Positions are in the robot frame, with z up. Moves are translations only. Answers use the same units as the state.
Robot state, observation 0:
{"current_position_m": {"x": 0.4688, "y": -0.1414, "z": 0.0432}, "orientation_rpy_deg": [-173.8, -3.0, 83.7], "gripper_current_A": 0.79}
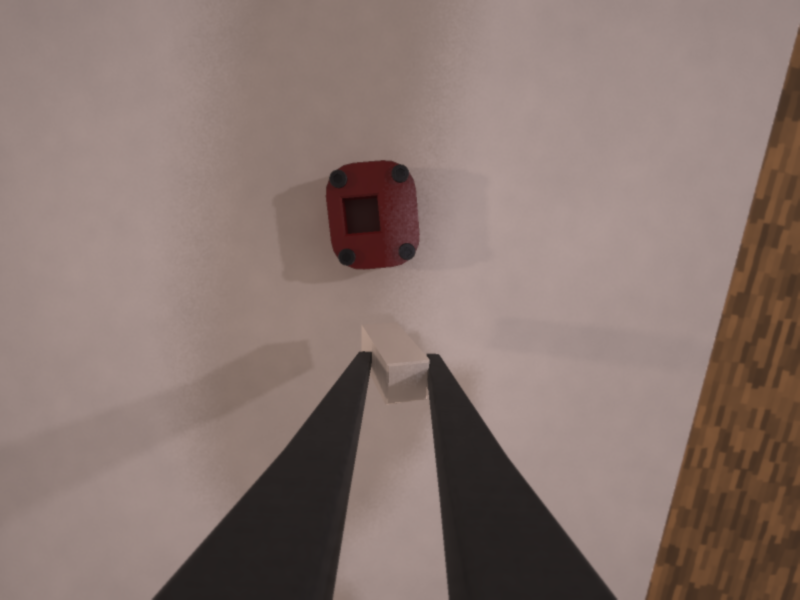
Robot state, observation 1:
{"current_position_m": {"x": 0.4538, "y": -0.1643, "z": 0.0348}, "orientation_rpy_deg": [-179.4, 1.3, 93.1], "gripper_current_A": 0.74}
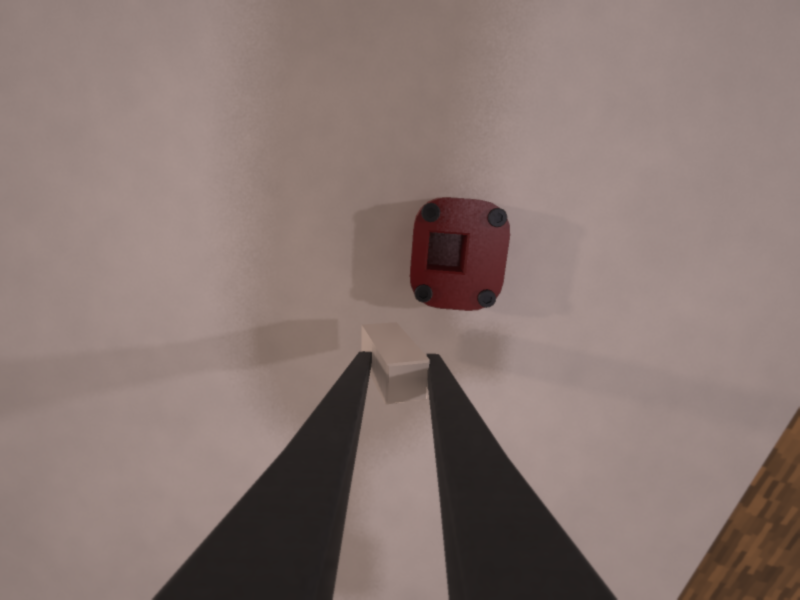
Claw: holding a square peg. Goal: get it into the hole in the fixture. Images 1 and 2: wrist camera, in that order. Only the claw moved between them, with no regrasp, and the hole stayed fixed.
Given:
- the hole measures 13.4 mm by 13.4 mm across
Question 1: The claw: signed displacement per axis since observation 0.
{"x": -0.0150, "y": -0.0229, "z": -0.0084}

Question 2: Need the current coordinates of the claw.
{"x": 0.4538, "y": -0.1643, "z": 0.0348}
